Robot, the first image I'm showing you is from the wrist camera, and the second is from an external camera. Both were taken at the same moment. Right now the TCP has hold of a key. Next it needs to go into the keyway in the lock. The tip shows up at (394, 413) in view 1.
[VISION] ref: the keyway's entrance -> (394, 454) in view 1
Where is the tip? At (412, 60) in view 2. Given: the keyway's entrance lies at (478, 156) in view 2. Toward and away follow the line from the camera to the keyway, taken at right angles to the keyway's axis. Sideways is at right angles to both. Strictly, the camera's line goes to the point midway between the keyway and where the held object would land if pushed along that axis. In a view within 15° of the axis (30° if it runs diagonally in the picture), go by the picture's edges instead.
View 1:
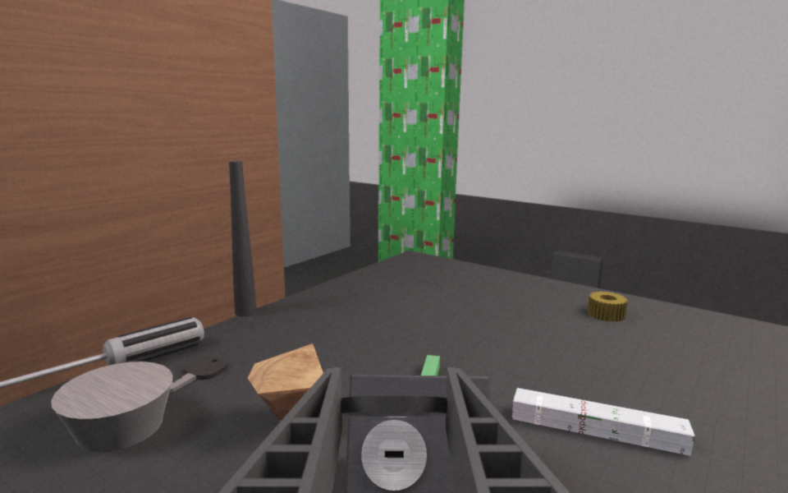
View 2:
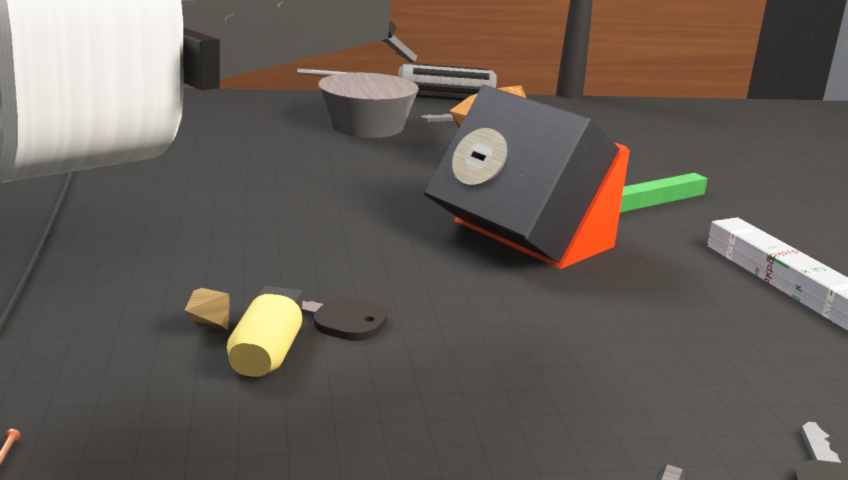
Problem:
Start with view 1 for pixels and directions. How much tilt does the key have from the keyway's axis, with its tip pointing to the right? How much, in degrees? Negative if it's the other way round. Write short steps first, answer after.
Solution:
Tip at (394, 413)
30 mm back along its center line: (394, 408)
If it were straight, that would be at (394, 408)
The difference has a component of 0.0 px to the right
At about 3.92 px/mm, that's 0.0 / 3.92 = 0.0 mm
Its tail end leans asin(0.0 / 30) = 0° that way
So: 0
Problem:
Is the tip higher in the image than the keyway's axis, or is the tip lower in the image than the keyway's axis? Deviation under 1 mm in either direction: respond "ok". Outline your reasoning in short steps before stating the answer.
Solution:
Tip at (394, 413), keyway at (394, 454)
Gap along the axis ≈ 63.4 mm
Pushed straight in, it lands at (394, 419)
Its miss has a component of 34.4 px toward the top of the picture
Scale that way ≈ 2.53 px/mm
Offset = 34.4 / 2.53 = 13.6 mm
So: higher
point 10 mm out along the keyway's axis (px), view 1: (394, 455)
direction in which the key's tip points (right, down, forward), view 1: [0.00, 0.35, 0.94]
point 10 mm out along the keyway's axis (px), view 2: (466, 146)
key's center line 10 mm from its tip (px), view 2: (398, 47)
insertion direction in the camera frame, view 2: [0.55, 0.34, 0.77]
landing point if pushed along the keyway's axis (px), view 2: (492, 129)
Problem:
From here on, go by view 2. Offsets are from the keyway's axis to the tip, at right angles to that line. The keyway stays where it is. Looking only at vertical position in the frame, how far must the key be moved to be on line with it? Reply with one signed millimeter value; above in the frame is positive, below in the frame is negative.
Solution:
-13.1 mm
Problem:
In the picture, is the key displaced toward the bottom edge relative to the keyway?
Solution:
No
